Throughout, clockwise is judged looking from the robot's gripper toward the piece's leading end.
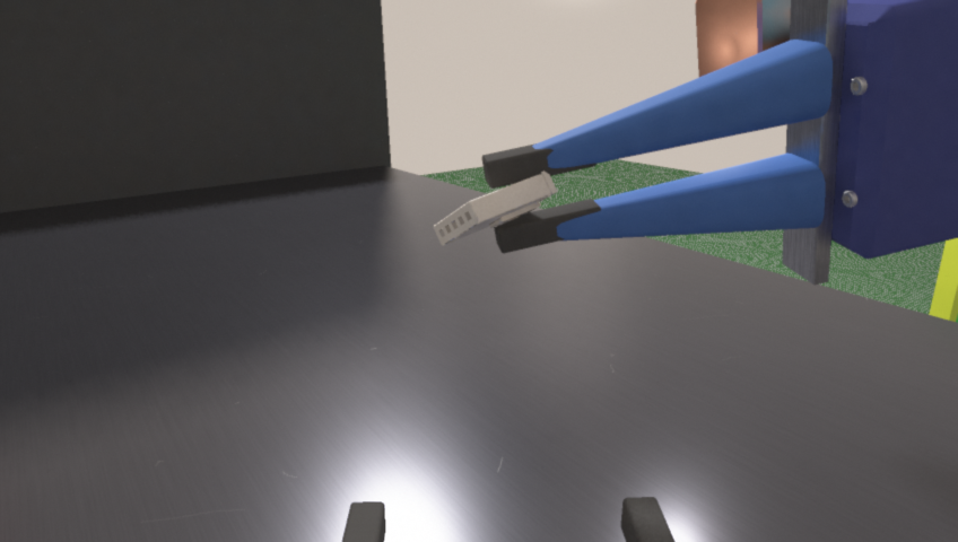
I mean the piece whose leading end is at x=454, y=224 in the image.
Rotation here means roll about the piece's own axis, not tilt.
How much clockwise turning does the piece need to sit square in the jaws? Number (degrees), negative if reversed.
-29

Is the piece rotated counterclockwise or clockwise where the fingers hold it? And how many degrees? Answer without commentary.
29 degrees clockwise
